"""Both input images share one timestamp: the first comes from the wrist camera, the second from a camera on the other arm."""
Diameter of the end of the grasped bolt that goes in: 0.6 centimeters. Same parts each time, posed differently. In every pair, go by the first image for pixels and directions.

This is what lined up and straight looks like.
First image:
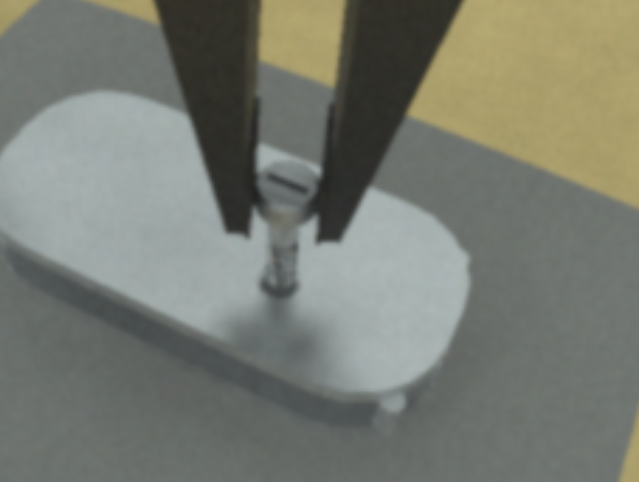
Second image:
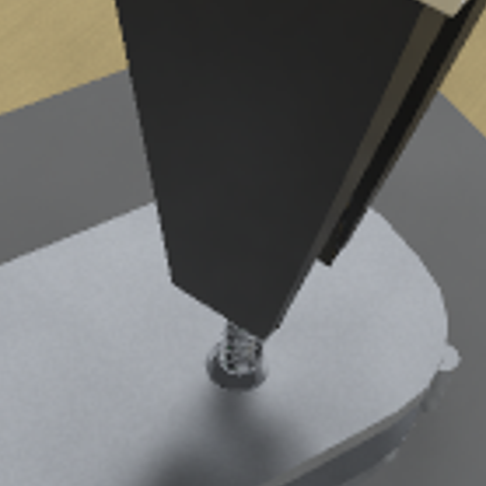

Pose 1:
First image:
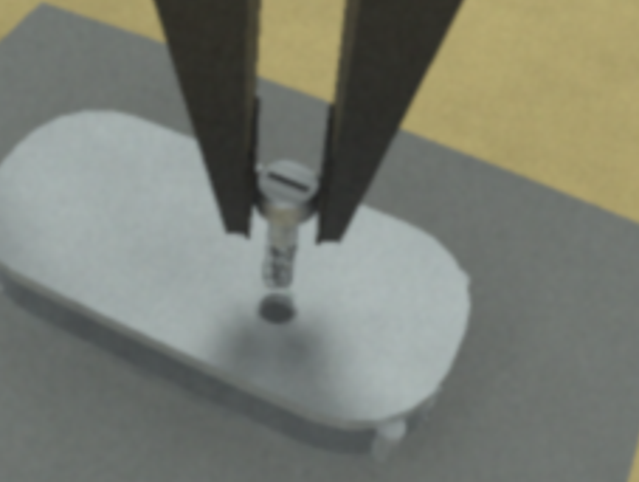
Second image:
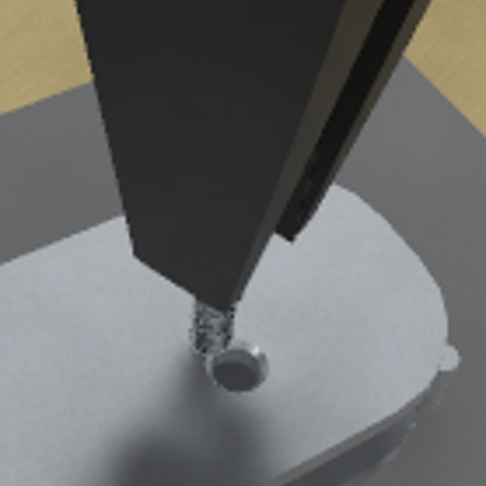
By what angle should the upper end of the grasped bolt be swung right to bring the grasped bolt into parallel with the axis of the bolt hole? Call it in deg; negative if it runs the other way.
-1

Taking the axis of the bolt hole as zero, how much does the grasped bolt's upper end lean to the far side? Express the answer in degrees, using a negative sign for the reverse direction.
3
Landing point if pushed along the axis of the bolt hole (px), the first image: (277, 285)
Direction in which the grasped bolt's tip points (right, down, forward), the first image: [-0.08, 0.64, 0.76]
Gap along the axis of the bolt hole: 2.0 mm
